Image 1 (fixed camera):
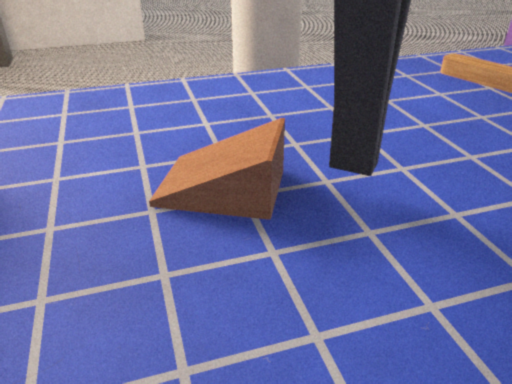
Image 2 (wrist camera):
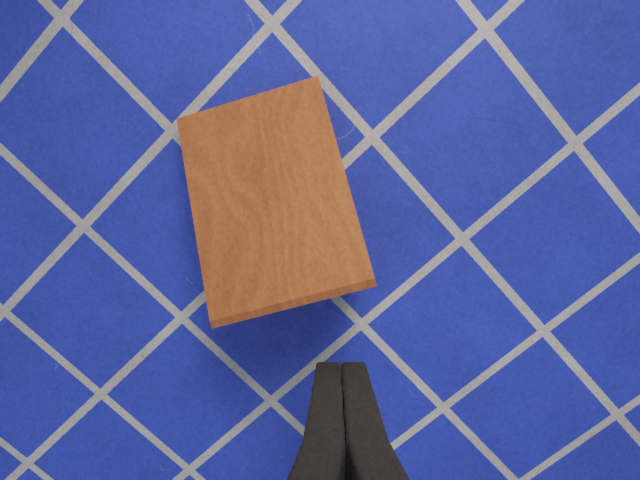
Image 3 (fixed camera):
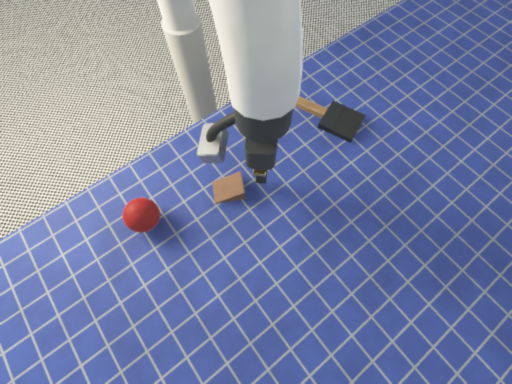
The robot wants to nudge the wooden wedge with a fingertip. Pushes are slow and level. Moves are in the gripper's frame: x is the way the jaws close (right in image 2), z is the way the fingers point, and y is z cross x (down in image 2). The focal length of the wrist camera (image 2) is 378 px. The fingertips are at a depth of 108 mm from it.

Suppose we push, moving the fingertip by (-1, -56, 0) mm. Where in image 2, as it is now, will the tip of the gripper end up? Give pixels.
(336, 193)

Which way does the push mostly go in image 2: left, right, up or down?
up

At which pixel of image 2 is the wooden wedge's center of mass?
(279, 218)

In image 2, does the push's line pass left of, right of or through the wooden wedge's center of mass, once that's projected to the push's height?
Right of it

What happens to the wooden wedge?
It slides, and turns counterclockwise by about 45° (seen from above).
